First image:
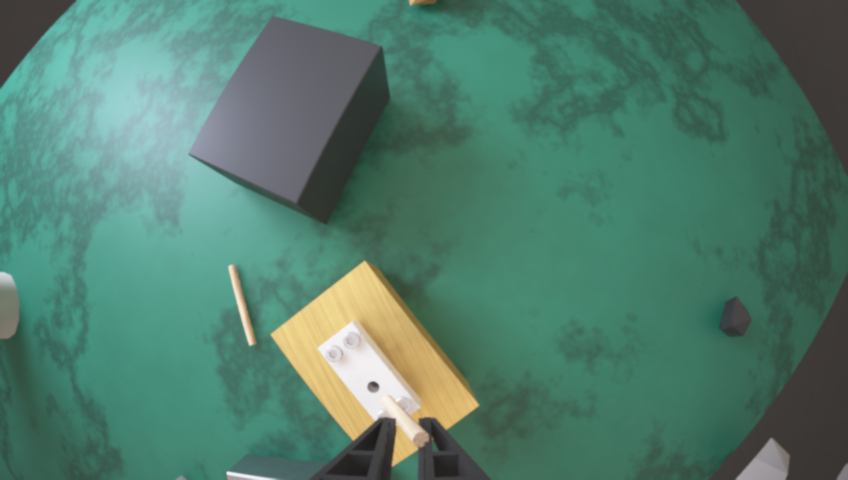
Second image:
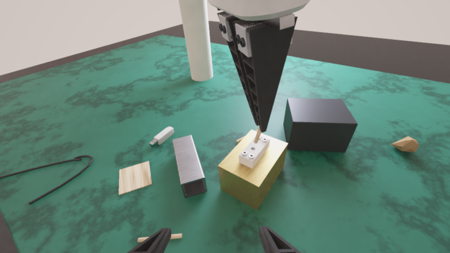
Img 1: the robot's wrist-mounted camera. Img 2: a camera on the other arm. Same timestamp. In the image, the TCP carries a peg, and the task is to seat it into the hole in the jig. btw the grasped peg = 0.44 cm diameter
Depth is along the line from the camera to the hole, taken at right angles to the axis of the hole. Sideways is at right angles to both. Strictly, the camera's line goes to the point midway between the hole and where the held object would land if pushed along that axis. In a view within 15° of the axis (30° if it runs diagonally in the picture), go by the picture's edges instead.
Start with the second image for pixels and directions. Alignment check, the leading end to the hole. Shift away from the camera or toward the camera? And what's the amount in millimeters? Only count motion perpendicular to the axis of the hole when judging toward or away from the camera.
Away, 6.4 mm

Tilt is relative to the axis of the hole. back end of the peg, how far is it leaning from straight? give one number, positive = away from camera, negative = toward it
-11.5°

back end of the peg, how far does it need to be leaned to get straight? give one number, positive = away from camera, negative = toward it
+11.5°

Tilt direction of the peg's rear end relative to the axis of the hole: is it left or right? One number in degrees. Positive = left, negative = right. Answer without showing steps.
-10.1

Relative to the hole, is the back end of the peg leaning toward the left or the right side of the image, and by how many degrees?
Toward the right side, 10.1 degrees
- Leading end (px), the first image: [387, 400]
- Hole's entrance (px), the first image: [373, 387]
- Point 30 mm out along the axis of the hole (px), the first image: [362, 409]
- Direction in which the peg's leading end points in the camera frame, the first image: [-0.26, 0.20, 0.95]
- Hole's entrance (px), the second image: [253, 148]
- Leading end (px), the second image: [255, 142]
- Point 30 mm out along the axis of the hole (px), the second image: [254, 128]
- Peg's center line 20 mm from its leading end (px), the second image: [259, 131]
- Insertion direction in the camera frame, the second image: [0.05, 0.79, 0.62]
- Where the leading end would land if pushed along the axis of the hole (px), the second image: [254, 152]
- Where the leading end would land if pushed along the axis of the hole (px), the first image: [390, 388]
